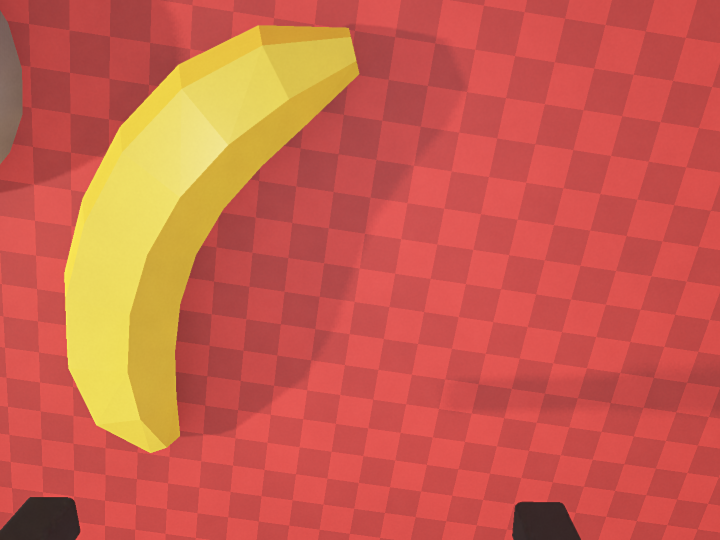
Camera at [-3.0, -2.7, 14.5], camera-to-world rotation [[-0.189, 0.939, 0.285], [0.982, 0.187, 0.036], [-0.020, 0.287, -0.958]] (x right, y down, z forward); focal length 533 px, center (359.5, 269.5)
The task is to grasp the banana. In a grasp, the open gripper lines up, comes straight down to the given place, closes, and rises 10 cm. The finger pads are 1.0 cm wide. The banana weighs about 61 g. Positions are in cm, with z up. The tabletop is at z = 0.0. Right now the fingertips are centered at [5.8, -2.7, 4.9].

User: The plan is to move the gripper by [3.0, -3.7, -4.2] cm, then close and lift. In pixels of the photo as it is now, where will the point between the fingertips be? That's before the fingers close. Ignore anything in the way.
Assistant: [180, 476]

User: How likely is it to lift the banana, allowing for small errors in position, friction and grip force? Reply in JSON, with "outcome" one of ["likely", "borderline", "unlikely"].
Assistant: {"outcome": "unlikely"}

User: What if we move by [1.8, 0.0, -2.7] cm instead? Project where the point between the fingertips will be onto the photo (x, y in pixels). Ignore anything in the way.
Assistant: [297, 499]

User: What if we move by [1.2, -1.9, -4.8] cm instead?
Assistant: [249, 425]

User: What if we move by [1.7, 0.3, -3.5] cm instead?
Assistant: [311, 478]

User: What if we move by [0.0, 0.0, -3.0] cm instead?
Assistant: [309, 436]

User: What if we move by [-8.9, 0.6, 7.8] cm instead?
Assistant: [571, 94]
